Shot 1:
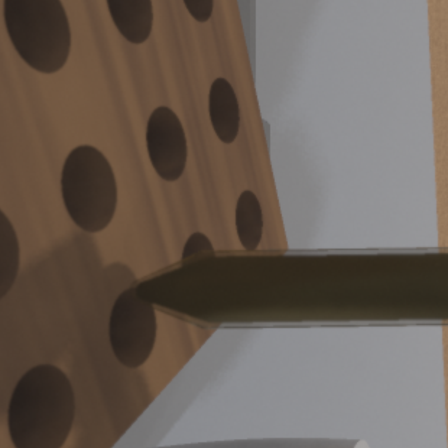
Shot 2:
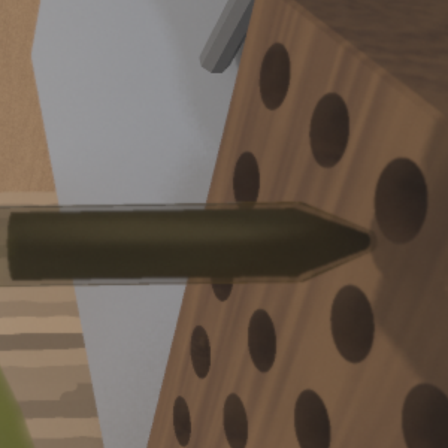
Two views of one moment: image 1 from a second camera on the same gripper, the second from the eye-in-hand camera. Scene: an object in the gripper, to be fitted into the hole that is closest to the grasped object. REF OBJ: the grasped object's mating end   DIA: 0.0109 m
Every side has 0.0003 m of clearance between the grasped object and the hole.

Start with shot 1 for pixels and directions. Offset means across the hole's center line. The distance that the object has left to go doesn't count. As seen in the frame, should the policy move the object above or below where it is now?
Below
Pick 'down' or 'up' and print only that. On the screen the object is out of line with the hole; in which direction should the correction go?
down
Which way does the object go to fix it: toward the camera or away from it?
Away from the camera, 3 mm.
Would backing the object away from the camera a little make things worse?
No
